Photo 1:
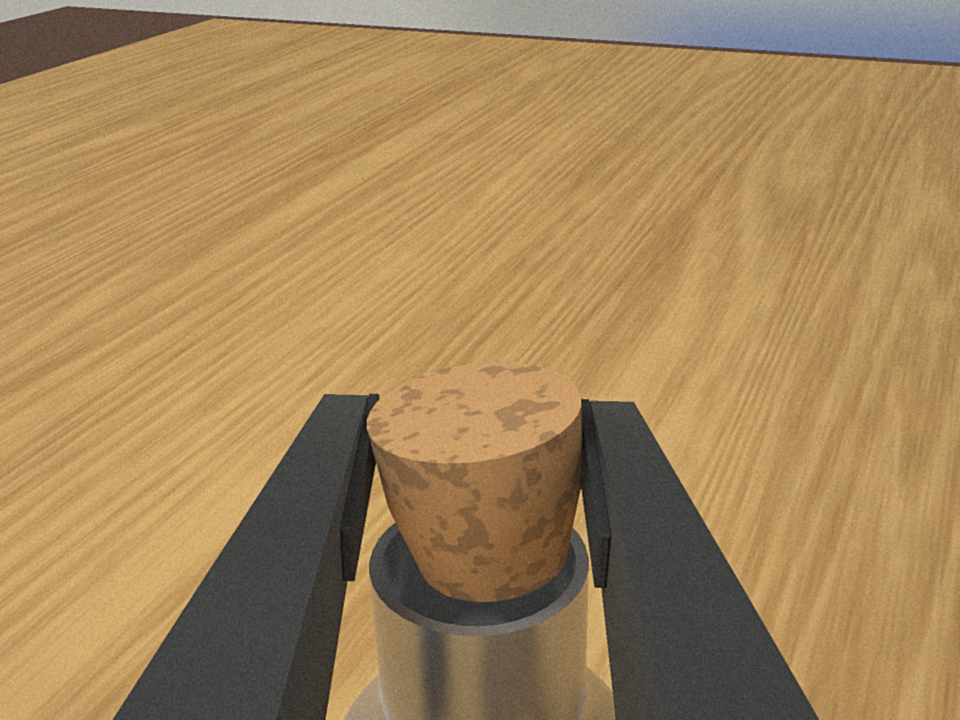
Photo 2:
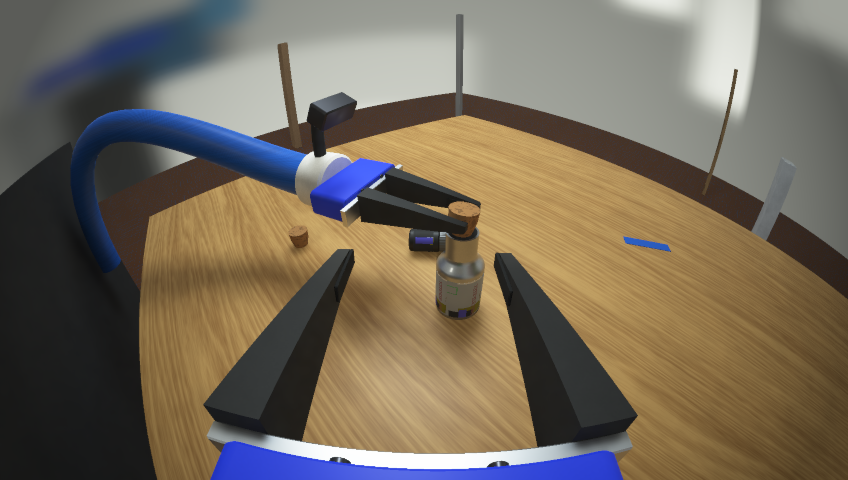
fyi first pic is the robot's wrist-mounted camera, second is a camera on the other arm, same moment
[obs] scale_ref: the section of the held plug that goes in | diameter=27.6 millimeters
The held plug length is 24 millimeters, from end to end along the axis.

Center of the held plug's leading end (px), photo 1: (493, 556)
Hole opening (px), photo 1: (478, 559)
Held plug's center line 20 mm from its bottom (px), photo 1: (477, 435)
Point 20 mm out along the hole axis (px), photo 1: (474, 444)
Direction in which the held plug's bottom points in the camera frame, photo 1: [0.12, 0.90, 0.41]
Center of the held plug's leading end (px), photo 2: (460, 231)
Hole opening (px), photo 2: (462, 231)
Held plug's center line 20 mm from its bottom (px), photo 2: (463, 212)
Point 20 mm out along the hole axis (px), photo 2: (463, 213)
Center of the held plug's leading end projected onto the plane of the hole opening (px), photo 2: (460, 232)
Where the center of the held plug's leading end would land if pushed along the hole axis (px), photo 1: (493, 563)
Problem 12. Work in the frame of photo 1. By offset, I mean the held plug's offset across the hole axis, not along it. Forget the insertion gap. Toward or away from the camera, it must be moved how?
Away from the camera
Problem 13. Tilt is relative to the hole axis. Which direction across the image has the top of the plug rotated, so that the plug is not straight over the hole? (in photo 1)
Left
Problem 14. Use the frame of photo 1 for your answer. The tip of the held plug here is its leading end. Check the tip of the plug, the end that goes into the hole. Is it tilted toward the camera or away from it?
Toward the camera
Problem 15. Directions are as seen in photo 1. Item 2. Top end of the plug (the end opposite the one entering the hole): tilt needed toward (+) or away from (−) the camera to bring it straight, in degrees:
4°
